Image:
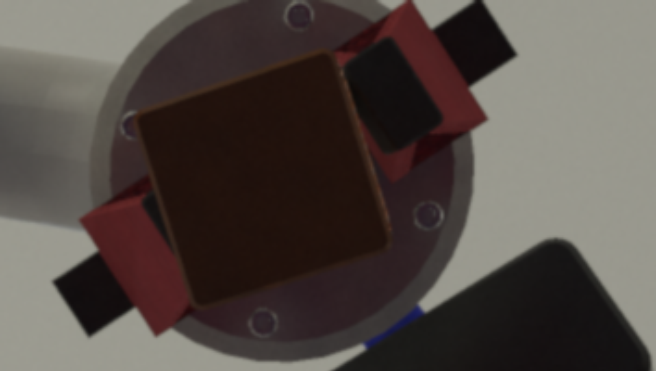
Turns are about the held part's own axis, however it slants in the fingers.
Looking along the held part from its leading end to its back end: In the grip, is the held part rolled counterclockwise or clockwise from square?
Clockwise
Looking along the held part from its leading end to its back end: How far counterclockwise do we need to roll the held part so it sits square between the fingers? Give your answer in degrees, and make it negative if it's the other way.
15
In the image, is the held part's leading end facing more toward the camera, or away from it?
Toward
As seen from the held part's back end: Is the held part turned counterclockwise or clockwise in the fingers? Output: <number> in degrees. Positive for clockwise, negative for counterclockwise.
-15
